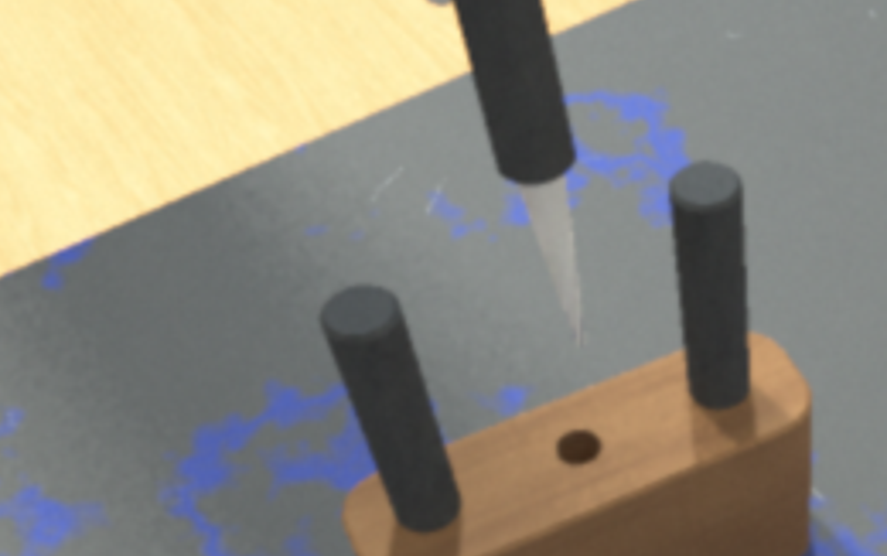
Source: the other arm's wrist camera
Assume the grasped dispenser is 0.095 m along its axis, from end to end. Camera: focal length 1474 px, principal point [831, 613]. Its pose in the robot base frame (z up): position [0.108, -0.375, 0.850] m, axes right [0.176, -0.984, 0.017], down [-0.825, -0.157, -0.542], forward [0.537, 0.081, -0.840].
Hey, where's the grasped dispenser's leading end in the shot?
[581, 343]
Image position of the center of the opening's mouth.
[578, 447]
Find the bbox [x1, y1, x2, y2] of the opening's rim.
[555, 429, 602, 465]
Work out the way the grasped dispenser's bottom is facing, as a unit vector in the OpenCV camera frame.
[0.05, 0.61, 0.79]
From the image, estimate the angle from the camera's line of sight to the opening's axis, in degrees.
40
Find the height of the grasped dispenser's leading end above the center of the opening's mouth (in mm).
30
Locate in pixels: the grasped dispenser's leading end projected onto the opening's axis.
[558, 345]
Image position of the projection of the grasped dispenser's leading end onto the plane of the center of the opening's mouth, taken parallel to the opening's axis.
[599, 445]
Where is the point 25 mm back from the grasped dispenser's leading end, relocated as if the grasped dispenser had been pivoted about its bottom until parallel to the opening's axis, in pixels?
[563, 243]
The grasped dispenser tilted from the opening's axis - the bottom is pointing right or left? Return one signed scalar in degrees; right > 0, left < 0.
3
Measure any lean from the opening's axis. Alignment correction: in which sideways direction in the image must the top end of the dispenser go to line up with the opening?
Right
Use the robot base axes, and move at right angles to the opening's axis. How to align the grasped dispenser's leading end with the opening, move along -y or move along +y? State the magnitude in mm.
4 mm +y
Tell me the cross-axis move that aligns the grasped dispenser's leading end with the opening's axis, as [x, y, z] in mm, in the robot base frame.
[-1.4, 4.0, 0.0]
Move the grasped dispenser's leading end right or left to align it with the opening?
left
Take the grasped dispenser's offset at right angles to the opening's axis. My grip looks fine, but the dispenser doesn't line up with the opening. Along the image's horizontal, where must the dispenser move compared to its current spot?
To the left of it.
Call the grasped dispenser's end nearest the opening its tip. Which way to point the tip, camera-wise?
Away from the camera.
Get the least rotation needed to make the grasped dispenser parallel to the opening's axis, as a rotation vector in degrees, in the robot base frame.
[5, -4, 0]
